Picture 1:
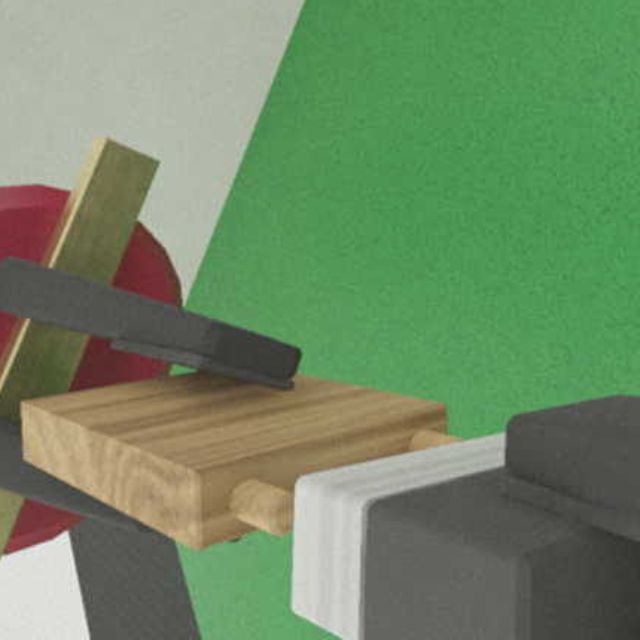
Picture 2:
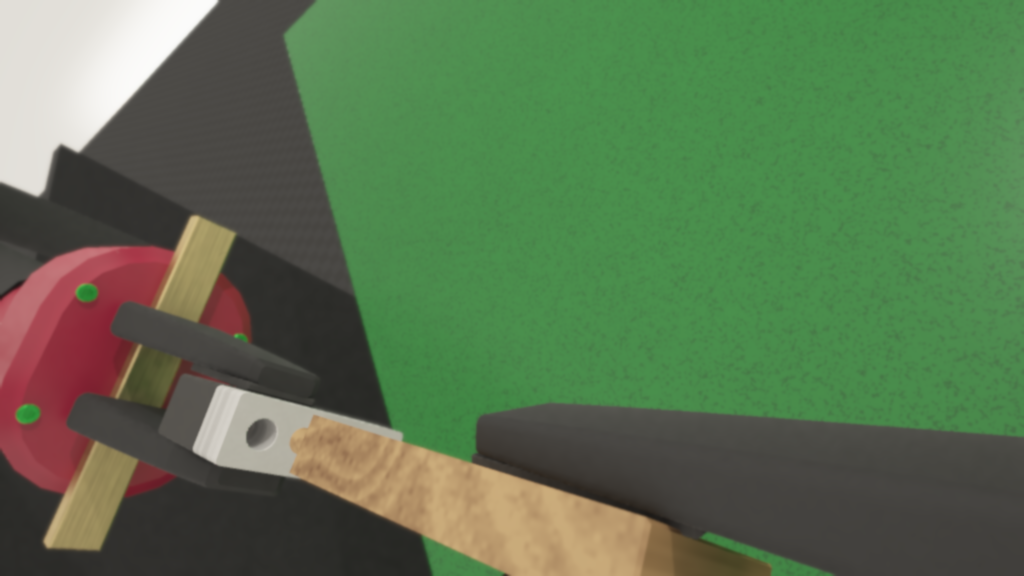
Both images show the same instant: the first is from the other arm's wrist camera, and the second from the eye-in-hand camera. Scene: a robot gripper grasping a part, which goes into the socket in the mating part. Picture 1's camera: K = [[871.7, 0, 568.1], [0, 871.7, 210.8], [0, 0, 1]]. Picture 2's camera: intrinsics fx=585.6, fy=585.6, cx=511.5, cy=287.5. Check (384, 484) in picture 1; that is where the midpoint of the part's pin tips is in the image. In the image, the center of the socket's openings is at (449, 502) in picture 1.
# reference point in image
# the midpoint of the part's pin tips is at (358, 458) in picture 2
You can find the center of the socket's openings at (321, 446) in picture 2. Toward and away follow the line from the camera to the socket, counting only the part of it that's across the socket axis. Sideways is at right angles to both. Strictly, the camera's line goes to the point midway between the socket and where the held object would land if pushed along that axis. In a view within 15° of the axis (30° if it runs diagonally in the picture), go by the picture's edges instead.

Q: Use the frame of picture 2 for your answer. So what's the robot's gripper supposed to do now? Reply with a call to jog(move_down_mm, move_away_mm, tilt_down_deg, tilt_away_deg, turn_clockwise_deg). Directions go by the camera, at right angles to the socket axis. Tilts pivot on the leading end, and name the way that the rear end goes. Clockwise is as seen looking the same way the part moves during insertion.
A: jog(0.5, -0.3, 0, 0, -4)

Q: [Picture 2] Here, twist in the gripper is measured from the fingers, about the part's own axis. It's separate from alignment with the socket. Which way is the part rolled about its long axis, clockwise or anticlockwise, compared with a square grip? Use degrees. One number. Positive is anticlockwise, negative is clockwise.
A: -23.5
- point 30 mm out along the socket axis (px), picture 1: (293, 452)
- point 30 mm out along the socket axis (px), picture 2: (425, 486)
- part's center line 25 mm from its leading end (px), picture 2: (456, 494)
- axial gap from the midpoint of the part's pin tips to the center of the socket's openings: 11.5 mm
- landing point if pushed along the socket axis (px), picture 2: (323, 445)
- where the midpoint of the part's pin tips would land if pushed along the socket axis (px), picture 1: (452, 506)
